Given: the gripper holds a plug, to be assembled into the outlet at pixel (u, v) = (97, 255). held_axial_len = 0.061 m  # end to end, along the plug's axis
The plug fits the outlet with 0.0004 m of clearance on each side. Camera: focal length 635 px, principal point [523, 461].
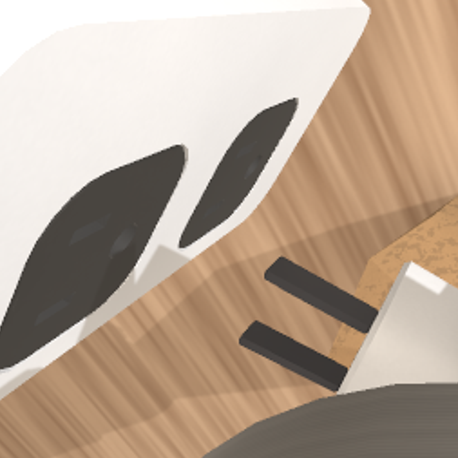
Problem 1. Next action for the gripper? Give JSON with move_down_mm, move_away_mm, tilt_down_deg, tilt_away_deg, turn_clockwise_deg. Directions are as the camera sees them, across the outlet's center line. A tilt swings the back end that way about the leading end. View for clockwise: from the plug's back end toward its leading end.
{"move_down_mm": 10.2, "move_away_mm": -20.3, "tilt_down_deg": 8, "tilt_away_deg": 4, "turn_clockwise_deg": 1}
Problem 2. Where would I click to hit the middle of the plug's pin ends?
[269, 286]
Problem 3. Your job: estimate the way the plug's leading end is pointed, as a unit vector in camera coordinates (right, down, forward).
[-0.85, -0.44, -0.30]
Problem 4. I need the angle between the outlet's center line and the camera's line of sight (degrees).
75°
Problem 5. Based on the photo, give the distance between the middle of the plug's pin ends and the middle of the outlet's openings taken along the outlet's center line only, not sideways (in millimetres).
15.9 mm
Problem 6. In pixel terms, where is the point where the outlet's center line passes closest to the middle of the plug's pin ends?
[217, 335]
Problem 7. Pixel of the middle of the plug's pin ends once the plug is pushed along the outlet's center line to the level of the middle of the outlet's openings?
[176, 219]
